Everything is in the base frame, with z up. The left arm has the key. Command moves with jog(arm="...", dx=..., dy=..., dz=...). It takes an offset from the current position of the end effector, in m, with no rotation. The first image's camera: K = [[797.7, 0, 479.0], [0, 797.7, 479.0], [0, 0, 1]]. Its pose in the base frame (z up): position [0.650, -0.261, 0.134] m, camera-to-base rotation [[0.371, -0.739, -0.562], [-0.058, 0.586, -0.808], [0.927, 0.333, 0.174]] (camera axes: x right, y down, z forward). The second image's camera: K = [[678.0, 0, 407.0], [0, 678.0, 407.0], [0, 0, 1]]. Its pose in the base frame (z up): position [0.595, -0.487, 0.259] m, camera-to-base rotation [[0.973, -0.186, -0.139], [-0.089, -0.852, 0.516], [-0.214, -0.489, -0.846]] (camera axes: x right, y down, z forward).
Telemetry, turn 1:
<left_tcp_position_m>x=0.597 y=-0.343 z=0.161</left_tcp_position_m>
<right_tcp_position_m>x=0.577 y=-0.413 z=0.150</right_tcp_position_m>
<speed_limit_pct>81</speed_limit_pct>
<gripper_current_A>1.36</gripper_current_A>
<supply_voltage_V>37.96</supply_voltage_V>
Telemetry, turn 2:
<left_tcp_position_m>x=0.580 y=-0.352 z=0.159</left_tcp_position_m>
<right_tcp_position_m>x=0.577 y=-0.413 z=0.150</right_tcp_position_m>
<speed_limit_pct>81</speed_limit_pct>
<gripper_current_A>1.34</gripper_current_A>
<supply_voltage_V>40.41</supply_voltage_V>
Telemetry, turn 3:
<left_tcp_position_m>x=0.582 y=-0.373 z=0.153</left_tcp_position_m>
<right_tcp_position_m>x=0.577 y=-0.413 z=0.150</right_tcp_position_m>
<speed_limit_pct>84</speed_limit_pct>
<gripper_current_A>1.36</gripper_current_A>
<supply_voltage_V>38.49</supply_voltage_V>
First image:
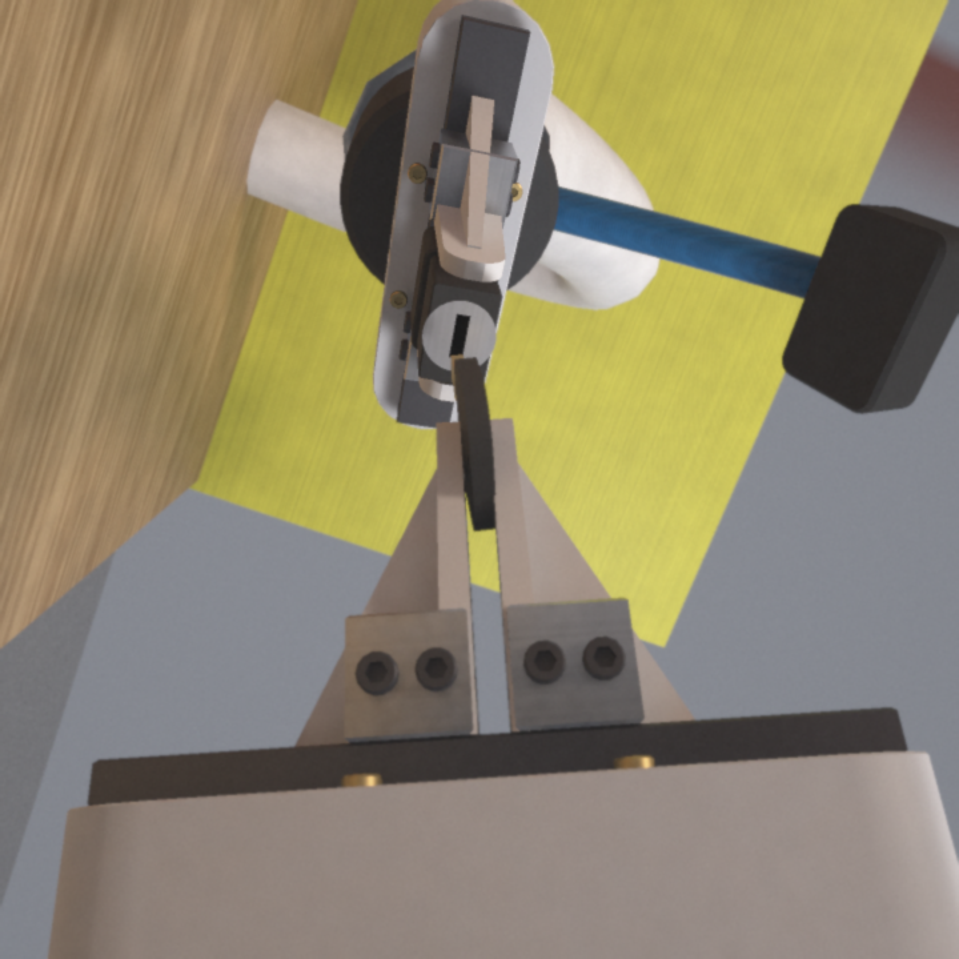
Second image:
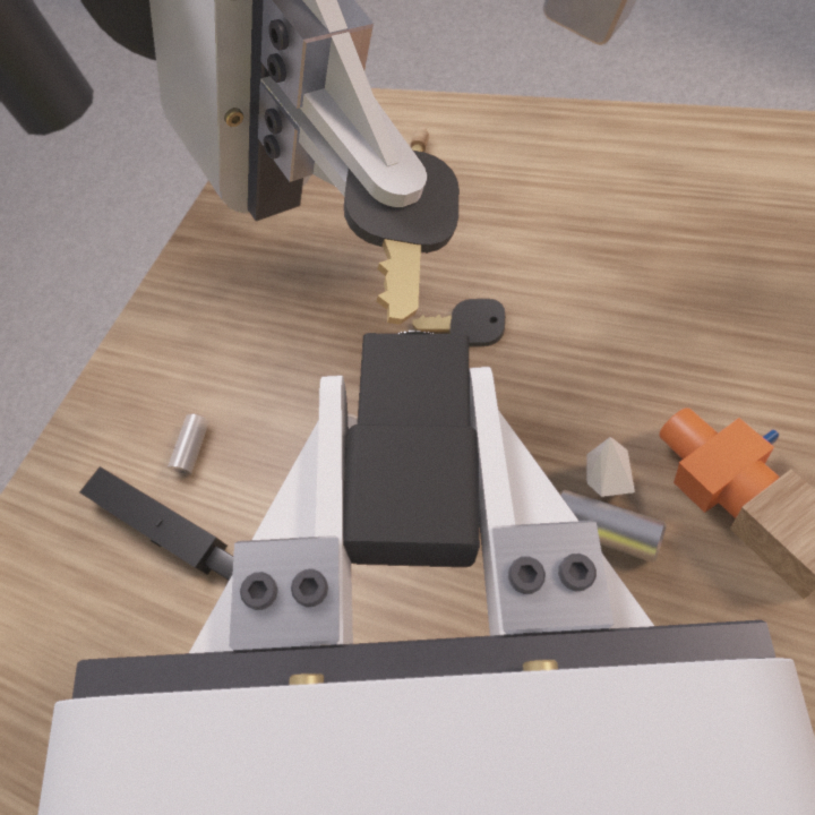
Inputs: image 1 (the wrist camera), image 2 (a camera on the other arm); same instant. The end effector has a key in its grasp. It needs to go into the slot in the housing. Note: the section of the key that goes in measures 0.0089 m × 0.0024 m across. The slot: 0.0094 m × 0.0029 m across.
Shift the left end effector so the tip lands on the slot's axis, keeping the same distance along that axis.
jog(arm="left", dx=0.004, dy=-0.001, dz=-0.001)

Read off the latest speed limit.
84%

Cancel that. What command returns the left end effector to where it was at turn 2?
jog(arm="left", dx=-0.002, dy=0.021, dz=0.006)
